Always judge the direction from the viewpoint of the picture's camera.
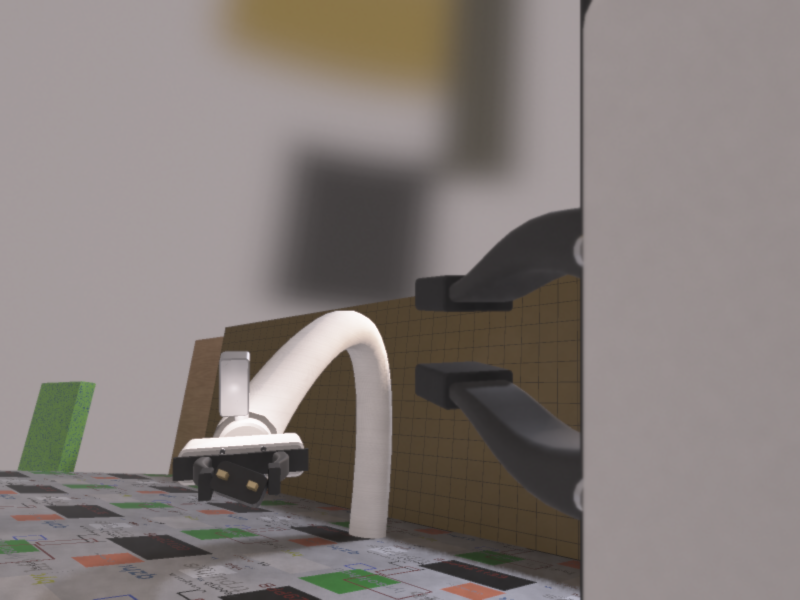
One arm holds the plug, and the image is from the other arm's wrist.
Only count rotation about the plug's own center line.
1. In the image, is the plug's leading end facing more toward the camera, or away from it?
Toward
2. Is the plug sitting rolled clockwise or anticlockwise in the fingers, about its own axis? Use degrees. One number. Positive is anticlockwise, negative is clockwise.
-25
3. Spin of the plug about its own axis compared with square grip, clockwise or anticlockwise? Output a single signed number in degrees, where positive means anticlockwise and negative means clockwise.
-25
